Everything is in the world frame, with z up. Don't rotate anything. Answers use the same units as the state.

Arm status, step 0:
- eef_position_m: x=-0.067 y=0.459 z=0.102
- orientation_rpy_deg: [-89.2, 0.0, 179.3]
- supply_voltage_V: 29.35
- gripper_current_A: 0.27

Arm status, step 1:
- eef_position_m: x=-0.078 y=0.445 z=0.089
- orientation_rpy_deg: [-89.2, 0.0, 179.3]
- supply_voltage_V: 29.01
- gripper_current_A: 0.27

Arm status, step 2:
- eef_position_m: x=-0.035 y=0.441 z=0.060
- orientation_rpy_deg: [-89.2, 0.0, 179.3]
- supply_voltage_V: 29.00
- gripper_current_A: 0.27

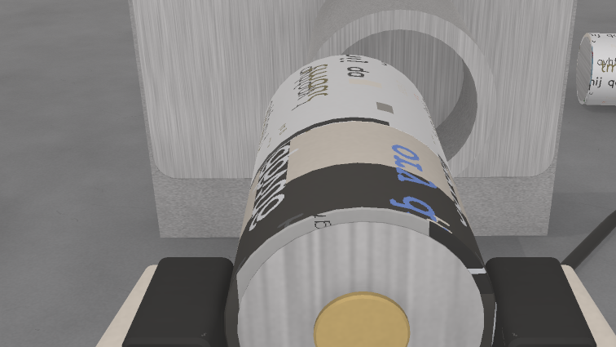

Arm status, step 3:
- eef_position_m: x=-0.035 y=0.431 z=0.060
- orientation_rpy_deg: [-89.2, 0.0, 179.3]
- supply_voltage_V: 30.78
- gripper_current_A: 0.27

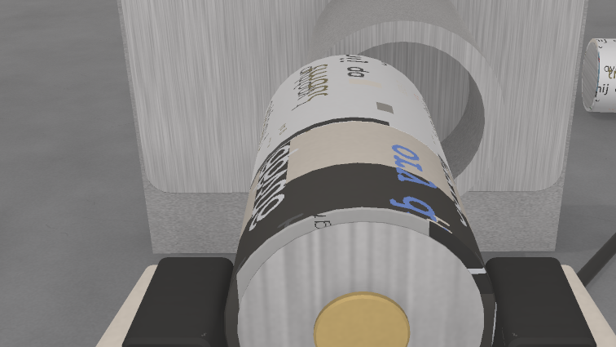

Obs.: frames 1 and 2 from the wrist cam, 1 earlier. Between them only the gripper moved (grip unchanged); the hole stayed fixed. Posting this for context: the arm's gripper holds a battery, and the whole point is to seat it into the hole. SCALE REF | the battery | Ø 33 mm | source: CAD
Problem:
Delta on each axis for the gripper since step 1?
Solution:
x=0.043 y=-0.014 z=-0.029
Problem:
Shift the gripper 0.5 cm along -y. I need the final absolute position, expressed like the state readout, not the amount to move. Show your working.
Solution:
Now at x=-0.035 y=0.431 z=0.060
Move by x=0.000 y=-0.005 z=0.000
x: -0.035 + 0.000 = -0.035
y: 0.431 - 0.005 = 0.426
z: 0.060 + 0.000 = 0.060
Final answer: x=-0.035 y=0.426 z=0.060
